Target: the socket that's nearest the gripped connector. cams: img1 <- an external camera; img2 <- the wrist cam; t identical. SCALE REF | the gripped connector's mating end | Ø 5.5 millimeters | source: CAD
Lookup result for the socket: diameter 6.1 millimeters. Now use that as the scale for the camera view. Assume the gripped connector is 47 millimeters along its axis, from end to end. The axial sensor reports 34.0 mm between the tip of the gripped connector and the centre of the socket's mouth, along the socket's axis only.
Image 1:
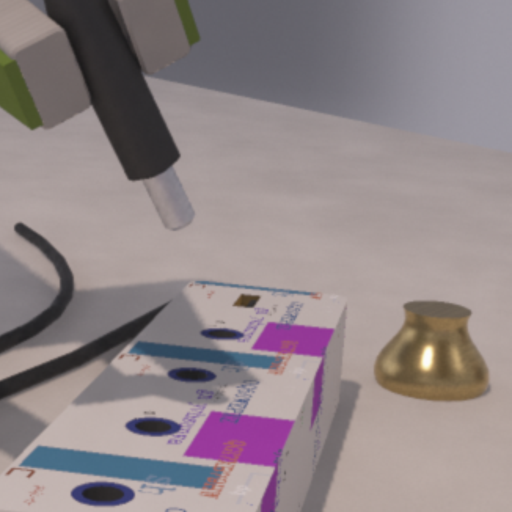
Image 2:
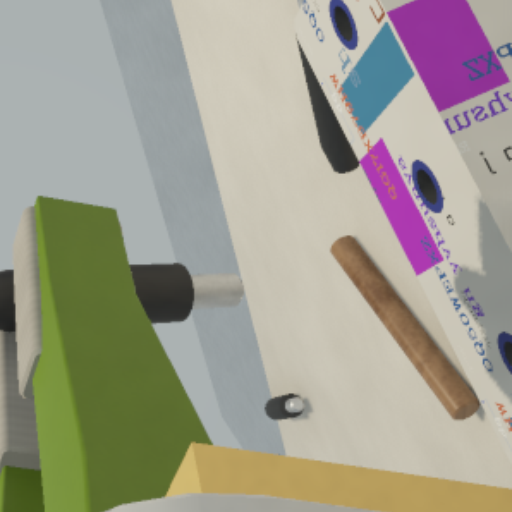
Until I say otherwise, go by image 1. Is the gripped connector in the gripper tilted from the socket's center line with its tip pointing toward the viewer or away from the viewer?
away
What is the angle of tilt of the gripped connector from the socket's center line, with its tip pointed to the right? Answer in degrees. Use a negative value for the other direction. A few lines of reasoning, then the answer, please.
Tip at [182, 224]
30 mm back along its center line: [103, 61]
If it were straight, that would be at [193, 40]
The difference has a component of 87.8 px to the left
At about 6.37 px/mm, that's 87.8 / 6.37 = 13.8 mm
Its rear end leans asin(13.8 / 30) = 27° that way, so its tip points to the right
So: 27
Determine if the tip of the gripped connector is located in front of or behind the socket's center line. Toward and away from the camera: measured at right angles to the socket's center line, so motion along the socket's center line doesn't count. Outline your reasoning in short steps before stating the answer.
Image 1: tip at [182, 224], socket at [153, 426]
Image 2: tip at [237, 289], socket at [427, 186]
Let g be the gap along the axis, d the offset away from image 1's camera, and s the offset to the right in image 1
s ≈ 2.7 mm
In image 1 it looks 32.9 mm out along the axis: 0.94 g + 0.33 d = 32.9
In image 2 it looks 3.2 mm across the axis (down is positive): 0.95 d + 0.32 s = 3.2
Solving: g = 34.1 mm, d = 2.5 mm
So: behind
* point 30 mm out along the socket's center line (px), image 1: [163, 250]
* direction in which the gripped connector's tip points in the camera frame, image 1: [0.38, 0.85, 0.36]
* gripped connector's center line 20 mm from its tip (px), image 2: [128, 295]
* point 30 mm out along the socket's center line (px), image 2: [254, 260]
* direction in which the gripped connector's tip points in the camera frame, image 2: [0.93, -0.05, 0.35]
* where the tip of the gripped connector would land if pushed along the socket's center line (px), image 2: [431, 206]
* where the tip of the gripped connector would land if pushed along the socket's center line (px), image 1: [169, 422]
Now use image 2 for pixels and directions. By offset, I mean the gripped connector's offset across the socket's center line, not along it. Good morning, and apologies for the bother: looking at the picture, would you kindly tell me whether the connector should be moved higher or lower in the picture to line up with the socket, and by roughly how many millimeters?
Higher, by 3.2 mm
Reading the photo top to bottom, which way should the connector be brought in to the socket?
Toward the top
